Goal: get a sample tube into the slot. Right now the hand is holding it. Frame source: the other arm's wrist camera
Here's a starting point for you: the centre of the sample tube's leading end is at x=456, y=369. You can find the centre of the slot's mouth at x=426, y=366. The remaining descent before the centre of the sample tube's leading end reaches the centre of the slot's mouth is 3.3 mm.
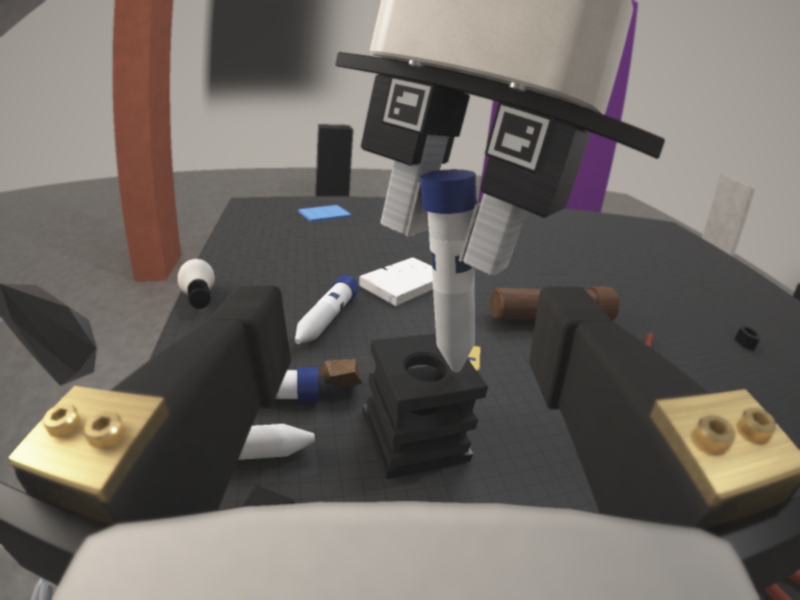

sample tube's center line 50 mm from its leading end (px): x=452, y=261
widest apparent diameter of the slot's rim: 42 px
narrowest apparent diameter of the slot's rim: 26 px
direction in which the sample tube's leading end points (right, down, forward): [0.10, 0.87, 0.48]
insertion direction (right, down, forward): [-0.09, 0.87, 0.49]
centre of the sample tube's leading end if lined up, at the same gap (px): x=427, y=360
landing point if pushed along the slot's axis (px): x=455, y=375
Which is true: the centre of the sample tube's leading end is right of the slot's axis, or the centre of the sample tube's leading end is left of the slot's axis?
right
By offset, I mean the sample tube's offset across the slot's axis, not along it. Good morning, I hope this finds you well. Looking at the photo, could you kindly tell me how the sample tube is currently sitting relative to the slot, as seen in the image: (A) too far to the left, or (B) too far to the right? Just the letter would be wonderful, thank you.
B
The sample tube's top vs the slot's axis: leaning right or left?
left
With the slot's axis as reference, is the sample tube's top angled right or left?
left
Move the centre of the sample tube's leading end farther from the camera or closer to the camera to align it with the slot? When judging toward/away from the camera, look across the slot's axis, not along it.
farther
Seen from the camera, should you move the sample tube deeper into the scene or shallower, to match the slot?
Deeper
